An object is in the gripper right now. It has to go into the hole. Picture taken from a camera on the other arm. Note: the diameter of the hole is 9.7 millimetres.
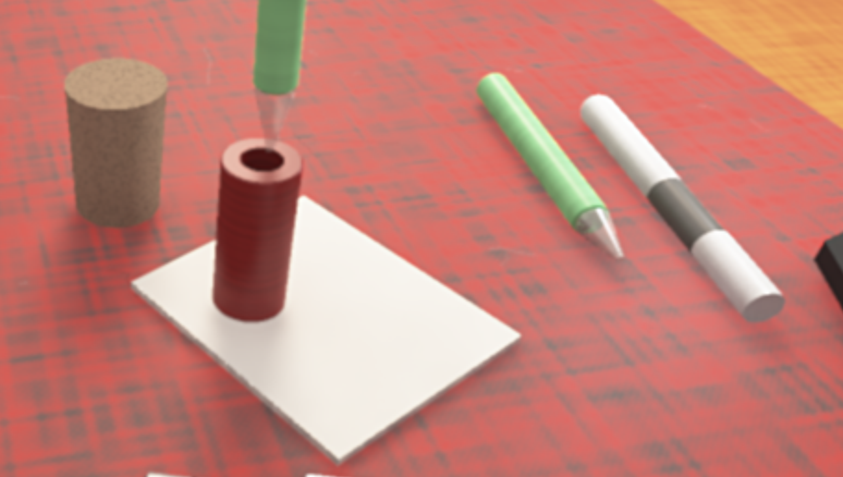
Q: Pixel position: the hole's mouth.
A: (261, 159)

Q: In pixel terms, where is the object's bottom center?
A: (270, 149)

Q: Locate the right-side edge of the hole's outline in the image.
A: (285, 161)

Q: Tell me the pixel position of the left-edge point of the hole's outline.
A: (239, 157)

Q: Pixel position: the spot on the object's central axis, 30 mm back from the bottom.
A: (280, 17)

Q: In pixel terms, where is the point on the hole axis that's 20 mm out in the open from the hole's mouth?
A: (270, 75)

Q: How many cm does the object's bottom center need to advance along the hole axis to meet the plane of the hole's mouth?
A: 0.2 cm

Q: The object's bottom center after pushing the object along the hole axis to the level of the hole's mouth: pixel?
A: (269, 158)

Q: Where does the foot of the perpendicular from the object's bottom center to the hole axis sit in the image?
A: (262, 150)

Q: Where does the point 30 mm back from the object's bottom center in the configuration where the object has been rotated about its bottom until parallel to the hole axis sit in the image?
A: (283, 17)

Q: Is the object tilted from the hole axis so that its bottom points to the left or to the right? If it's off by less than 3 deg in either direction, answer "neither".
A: neither

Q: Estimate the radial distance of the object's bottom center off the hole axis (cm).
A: 0.2 cm

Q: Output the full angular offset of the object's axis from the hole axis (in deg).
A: 1 deg
